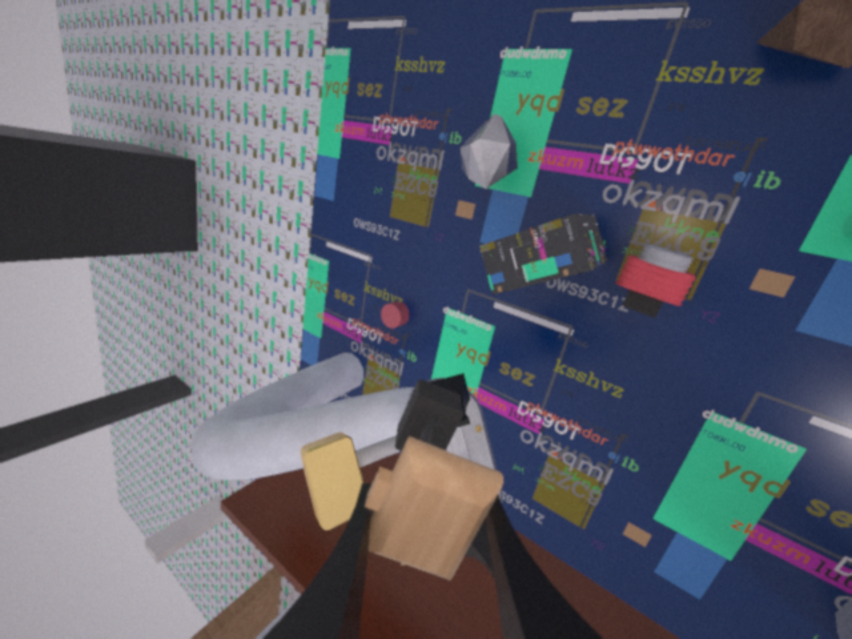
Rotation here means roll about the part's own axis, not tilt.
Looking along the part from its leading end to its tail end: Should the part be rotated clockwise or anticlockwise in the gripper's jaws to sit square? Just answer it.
Clockwise
